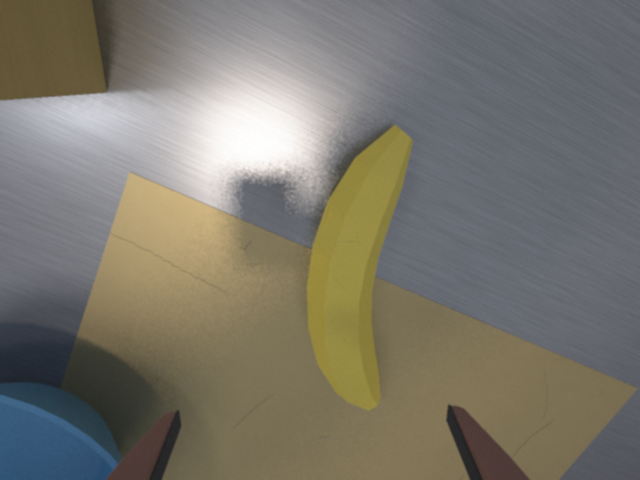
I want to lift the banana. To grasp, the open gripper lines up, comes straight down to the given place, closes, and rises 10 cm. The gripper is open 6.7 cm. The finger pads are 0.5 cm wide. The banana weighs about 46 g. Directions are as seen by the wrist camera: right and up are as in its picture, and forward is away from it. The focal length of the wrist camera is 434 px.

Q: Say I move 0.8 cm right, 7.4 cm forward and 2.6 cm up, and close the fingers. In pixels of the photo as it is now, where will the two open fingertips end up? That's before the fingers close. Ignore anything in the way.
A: [255, 283] and [414, 281]

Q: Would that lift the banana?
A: Yes

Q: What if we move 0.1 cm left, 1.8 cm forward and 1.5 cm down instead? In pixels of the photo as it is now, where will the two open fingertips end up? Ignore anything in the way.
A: [198, 444] and [427, 439]

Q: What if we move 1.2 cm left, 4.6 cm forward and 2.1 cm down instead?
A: [189, 424] and [377, 420]

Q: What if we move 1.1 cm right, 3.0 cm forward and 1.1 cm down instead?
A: [246, 414] and [455, 410]

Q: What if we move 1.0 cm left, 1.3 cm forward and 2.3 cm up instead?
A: [160, 317] and [399, 313]

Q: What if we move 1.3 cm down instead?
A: [181, 470] and [446, 463]

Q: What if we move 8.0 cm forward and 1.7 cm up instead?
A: [239, 302] and [393, 299]
